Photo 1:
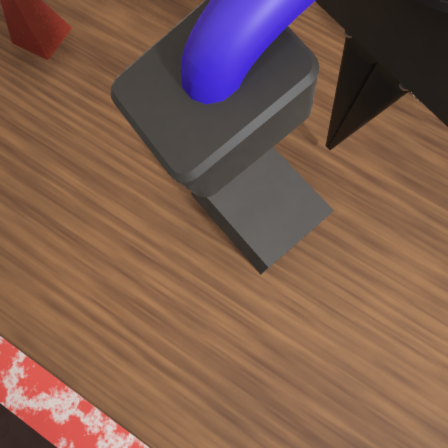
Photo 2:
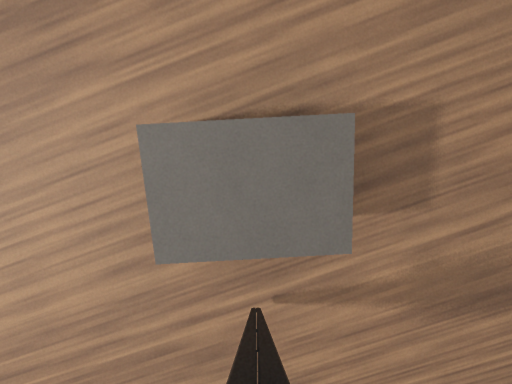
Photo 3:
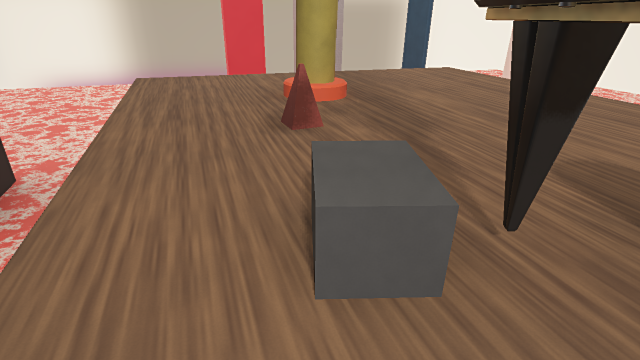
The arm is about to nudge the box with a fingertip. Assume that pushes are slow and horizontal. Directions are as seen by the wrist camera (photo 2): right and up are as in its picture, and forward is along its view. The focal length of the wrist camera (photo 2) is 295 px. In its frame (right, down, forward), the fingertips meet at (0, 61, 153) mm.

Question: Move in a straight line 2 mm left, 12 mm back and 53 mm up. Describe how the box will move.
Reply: It slides along with almost no turn.
